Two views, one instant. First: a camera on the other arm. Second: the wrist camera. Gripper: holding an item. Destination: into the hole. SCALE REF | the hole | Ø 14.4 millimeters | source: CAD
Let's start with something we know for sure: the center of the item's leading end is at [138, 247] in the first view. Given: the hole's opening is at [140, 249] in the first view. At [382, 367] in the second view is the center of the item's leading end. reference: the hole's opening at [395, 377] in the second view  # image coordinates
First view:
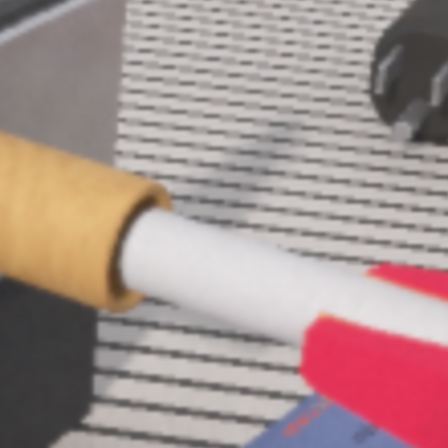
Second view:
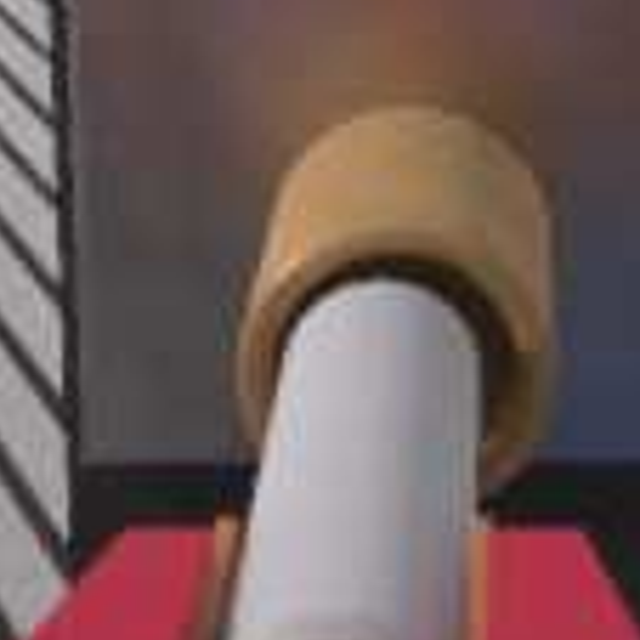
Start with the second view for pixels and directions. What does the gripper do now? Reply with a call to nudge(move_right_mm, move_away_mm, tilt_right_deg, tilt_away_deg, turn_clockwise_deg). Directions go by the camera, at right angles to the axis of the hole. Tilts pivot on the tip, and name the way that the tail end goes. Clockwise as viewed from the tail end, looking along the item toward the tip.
nudge(0.8, 0.5, 0, 0, 0)
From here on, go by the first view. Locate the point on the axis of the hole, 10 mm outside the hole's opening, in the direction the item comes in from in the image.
[206, 271]
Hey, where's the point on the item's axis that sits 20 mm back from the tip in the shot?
[274, 292]
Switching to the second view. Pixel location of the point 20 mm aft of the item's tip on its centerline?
[365, 504]
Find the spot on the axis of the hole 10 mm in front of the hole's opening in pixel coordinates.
[388, 441]
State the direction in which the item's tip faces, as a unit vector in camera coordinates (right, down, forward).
[0.00, -0.24, 0.97]
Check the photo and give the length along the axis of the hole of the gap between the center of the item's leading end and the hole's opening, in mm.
0.2
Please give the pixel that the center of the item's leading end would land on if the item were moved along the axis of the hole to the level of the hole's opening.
[383, 366]
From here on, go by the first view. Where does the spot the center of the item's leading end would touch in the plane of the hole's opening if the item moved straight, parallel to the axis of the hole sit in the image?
[137, 246]
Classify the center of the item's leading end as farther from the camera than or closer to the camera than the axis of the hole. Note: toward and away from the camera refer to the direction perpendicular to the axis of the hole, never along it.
Closer
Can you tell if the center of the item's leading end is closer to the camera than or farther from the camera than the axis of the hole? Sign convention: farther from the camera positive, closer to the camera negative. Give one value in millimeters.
-0.9
